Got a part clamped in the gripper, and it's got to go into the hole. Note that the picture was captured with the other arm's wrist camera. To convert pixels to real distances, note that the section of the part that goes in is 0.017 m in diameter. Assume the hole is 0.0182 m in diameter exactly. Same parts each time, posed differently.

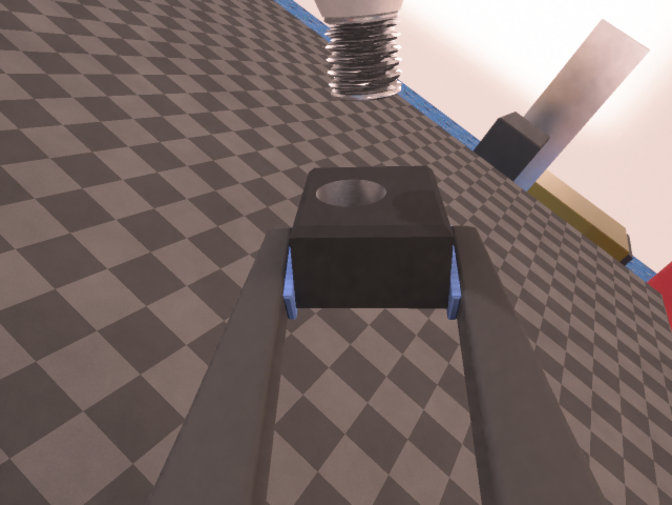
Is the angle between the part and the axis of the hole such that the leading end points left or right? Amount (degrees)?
right, 3°
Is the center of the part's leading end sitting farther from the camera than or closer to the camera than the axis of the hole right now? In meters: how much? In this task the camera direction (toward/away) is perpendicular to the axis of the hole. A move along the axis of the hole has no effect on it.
closer, 0.0018 m
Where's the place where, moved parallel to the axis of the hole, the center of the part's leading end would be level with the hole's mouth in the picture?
[367, 194]

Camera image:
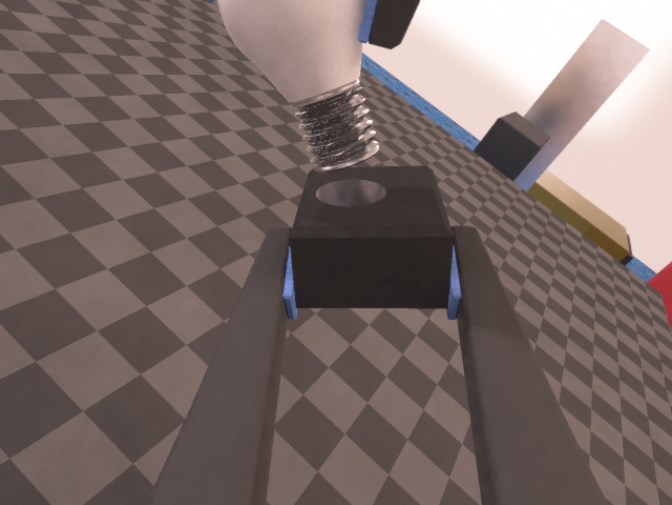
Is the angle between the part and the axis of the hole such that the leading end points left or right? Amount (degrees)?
right, 16°
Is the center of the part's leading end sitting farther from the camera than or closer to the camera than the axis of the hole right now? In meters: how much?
closer, 0.0061 m
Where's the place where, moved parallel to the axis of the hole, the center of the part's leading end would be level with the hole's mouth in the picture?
[348, 201]

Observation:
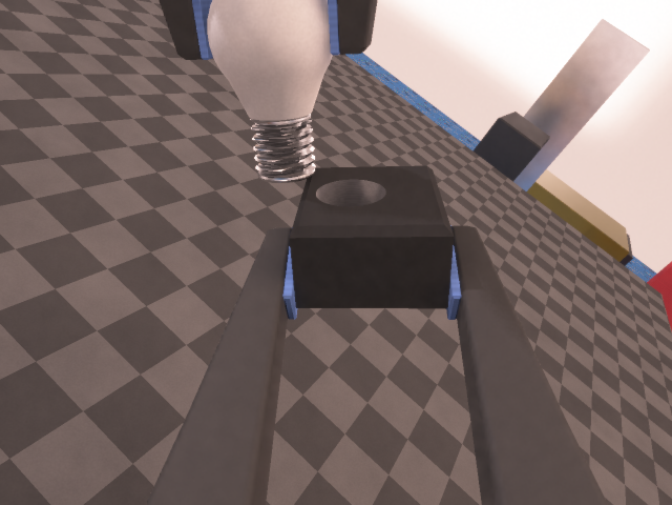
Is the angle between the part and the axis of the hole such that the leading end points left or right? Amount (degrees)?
right, 1°
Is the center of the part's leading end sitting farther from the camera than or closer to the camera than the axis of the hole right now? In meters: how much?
farther, 0.0150 m
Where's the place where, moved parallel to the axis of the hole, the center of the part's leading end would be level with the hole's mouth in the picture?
[286, 175]

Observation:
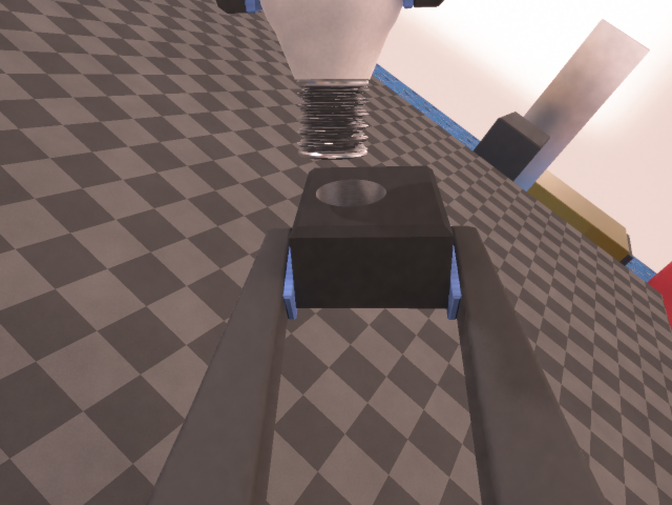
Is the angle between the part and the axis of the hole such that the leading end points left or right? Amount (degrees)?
left, 2°
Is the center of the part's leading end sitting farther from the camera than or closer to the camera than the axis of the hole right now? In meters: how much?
closer, 0.0061 m
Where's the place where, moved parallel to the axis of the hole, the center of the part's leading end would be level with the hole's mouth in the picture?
[334, 202]

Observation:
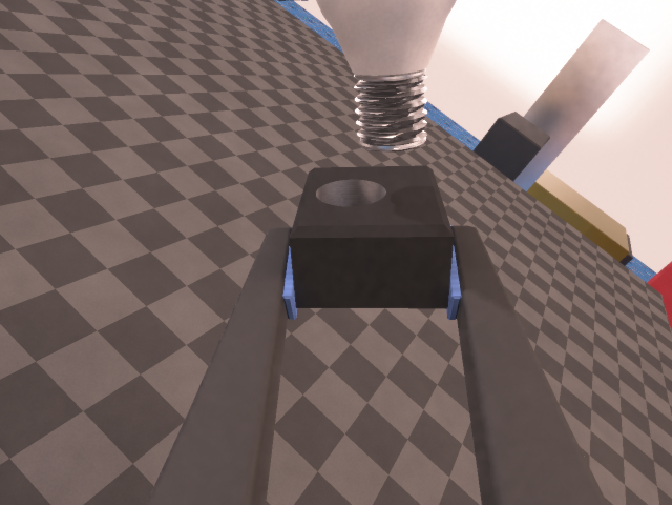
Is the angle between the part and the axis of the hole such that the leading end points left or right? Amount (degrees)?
right, 2°
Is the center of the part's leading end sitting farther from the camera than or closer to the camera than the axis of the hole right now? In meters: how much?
closer, 0.0016 m
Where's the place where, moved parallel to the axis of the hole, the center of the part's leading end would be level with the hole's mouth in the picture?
[391, 194]

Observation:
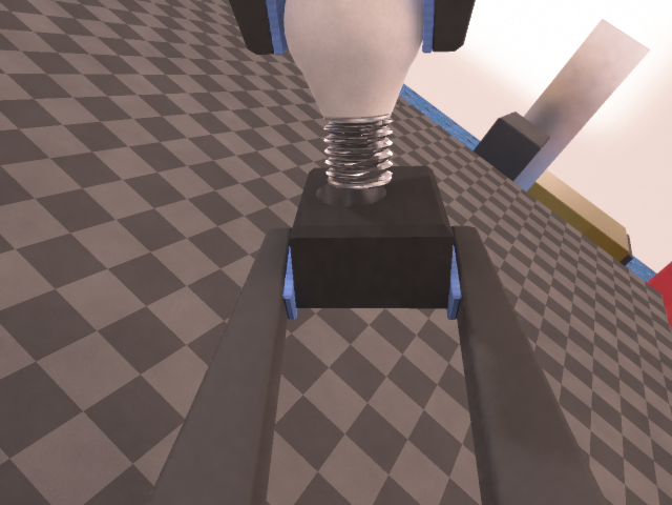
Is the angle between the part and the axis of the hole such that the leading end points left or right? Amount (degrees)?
right, 1°
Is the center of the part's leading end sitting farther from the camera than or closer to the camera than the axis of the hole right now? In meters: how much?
closer, 0.0011 m
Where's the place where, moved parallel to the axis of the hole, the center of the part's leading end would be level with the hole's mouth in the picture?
[359, 193]

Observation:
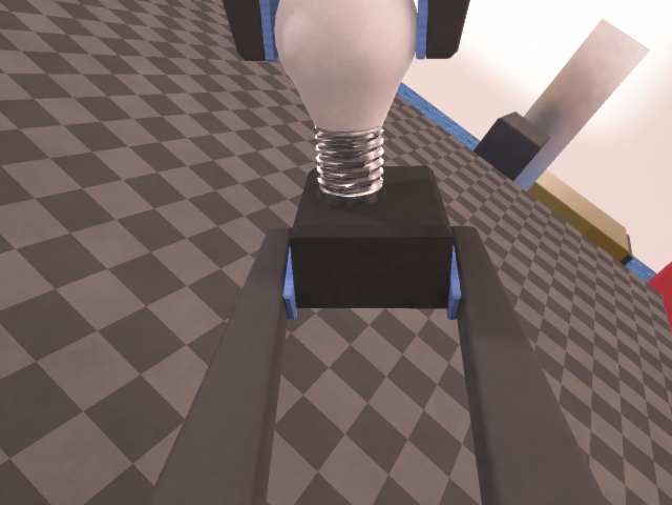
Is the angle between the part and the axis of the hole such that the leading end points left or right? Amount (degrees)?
0°
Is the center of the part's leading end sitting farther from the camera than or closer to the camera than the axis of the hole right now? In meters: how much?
0.0000 m
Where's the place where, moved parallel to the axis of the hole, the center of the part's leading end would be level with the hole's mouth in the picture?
[350, 192]

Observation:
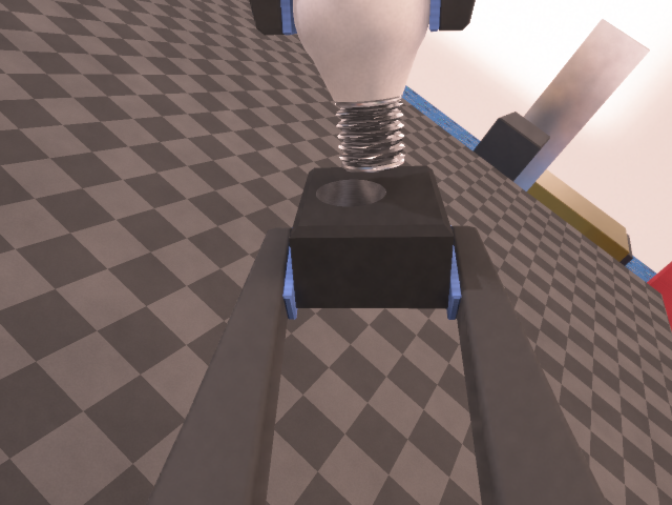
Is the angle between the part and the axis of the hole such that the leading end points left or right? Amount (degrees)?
right, 3°
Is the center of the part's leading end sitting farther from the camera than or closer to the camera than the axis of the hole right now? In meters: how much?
farther, 0.0034 m
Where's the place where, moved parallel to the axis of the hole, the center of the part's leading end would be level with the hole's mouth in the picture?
[372, 186]
